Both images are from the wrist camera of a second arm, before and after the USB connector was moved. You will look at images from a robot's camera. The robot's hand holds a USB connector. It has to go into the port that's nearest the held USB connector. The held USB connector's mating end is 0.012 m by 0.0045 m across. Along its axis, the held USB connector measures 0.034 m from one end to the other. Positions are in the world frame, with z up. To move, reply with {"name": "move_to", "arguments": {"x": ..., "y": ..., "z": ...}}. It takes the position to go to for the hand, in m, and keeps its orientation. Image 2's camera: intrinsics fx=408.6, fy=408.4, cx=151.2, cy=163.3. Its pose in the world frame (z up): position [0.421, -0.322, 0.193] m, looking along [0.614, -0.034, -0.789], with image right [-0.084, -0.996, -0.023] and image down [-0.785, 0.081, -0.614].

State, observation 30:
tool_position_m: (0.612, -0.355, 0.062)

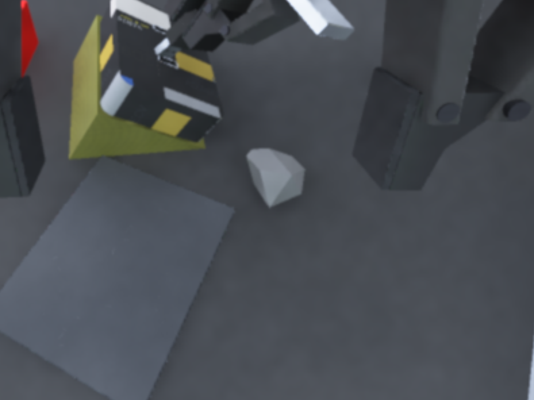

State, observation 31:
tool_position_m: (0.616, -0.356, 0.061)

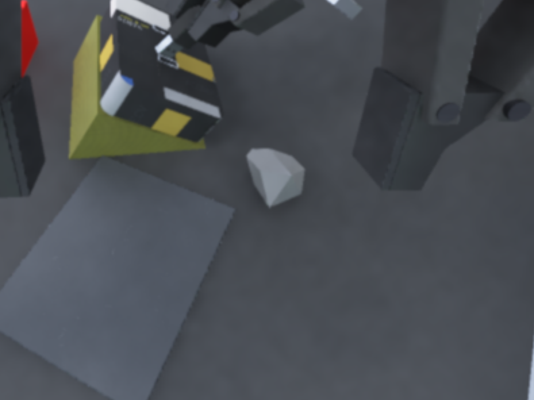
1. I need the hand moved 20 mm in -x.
{"name": "move_to", "arguments": {"x": 0.596, "y": -0.356, "z": 0.061}}
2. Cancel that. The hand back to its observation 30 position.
{"name": "move_to", "arguments": {"x": 0.612, "y": -0.355, "z": 0.062}}
